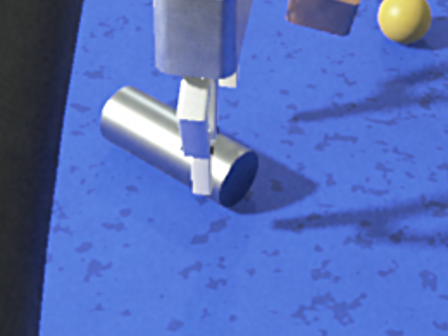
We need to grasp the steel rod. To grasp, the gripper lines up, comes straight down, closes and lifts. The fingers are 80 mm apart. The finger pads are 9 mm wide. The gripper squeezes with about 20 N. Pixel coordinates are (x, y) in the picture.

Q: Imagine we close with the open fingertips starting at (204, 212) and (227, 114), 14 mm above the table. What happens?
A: It swings in the fingers, since they grip too far from its center of mass.
